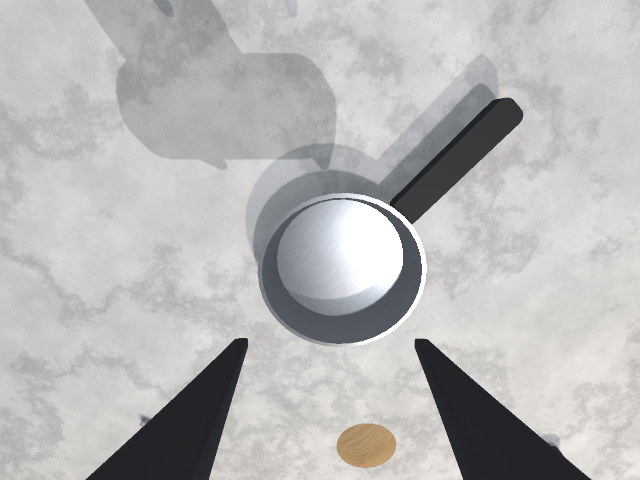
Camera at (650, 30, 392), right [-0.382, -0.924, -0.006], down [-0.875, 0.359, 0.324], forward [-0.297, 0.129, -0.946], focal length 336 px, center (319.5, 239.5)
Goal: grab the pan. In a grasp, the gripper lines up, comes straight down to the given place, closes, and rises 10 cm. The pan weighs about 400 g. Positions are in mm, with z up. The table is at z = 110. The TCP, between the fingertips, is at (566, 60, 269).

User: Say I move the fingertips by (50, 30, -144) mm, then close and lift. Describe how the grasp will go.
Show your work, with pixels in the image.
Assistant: Open fingertips: (223, 196) and (313, 196)
Their height above the table: 15 mm
Way in: a finger hits the pan at (312, 199).
Answer: A finger hits the pan on the way in.

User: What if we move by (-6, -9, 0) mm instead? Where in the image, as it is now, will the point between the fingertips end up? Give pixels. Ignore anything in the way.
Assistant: (355, 346)

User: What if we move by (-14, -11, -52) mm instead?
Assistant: (354, 301)

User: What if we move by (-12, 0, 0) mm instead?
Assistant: (341, 364)
